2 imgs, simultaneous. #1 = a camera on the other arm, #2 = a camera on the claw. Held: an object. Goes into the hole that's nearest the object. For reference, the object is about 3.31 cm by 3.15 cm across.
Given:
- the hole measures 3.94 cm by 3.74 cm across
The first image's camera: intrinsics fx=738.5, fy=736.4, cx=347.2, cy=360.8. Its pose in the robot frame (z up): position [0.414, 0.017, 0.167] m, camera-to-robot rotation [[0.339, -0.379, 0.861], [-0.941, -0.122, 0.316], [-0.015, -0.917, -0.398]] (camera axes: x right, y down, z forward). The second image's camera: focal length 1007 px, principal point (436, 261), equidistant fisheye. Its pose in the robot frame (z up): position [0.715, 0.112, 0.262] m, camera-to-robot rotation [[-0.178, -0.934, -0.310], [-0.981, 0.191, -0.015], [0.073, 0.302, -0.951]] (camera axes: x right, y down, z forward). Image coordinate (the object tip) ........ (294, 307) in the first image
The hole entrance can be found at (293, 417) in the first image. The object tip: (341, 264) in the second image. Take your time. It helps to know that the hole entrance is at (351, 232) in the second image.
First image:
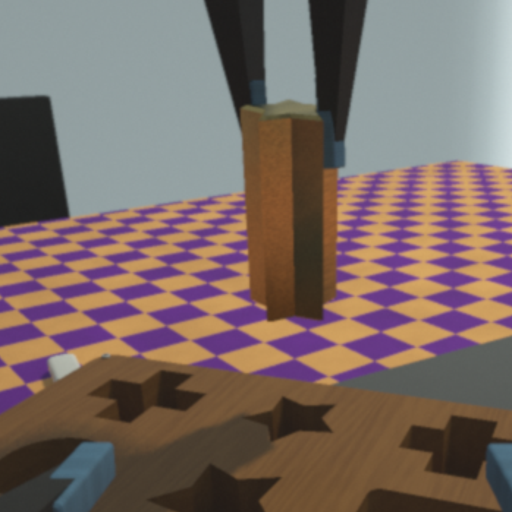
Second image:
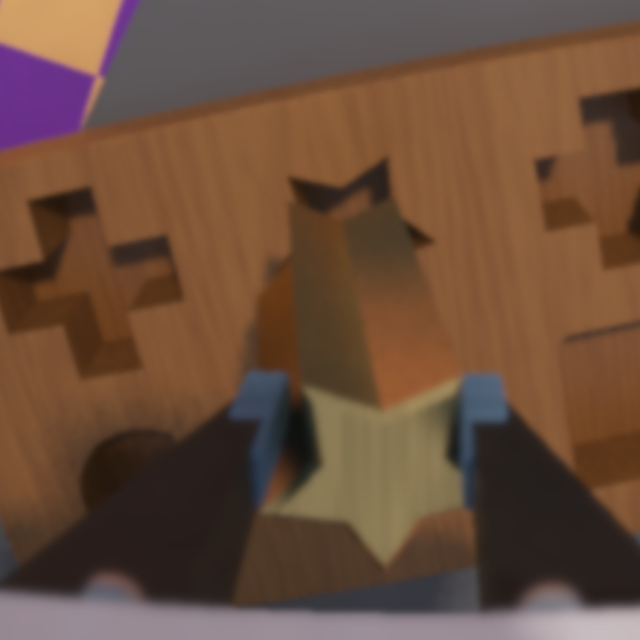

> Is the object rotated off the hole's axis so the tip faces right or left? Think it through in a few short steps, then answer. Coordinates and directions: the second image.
Tip at (341, 264)
50 mm back along its center line: (366, 391)
If it were straight, that would be at (336, 367)
The difference has a component of 31.1 px right
At about 6.69 px/mm, that's 31.1 / 6.69 = 4.6 mm
Its back end leans asin(4.6 / 50) = 5° that way, so its tip points left
=> Left

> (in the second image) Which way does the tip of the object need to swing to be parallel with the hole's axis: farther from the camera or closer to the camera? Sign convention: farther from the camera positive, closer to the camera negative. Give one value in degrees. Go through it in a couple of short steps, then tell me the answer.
If it were straight, the object would be seen about 18° from end-on
It's seen about 23° from end-on
Its back end leans 23 - 18 = 5° farther from the camera, so its tip points closer to the camera
=> 5

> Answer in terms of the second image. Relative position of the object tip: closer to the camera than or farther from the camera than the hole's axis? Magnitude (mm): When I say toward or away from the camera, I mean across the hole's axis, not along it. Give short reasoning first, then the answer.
The second image: tip at (341, 264), hole at (351, 232)
The first image: tip at (294, 307), hole at (293, 417)
Let g be the gap along the axis, d the offset away from the second image's camera, and s the offset to the right in the second image
s ≈ -1.8 mm
In the second image it looks 6.3 mm out along the axis: 0.27 g + 0.96 d + 0.01 s = 6.3
In the first image it looks 42.1 mm out along the axis: 0.89 g - 0.36 d - 0.29 s = 42.1
Solving: g = 44.3 mm, d = -5.9 mm
=> Closer, 5.9 mm

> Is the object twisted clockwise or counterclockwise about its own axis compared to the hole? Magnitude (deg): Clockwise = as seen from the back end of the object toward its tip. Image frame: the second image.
Clockwise, 11°
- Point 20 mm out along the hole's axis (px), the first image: (290, 371)
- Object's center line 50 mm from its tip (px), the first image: (291, 177)
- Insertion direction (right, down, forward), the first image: [0.01, 0.92, 0.40]
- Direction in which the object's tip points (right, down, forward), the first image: [-0.02, 0.86, 0.50]
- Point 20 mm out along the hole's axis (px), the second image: (350, 257)
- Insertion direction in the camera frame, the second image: [-0.07, -0.30, 0.95]
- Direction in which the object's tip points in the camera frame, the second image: [-0.16, -0.38, 0.91]
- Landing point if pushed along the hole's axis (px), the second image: (344, 207)
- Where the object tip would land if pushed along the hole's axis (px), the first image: (298, 410)

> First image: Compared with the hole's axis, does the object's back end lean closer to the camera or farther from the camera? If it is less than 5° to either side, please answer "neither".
Closer

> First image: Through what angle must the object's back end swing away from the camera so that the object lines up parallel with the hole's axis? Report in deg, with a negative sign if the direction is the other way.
7

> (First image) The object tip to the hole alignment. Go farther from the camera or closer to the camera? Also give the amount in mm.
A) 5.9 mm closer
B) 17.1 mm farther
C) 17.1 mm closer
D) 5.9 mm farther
A
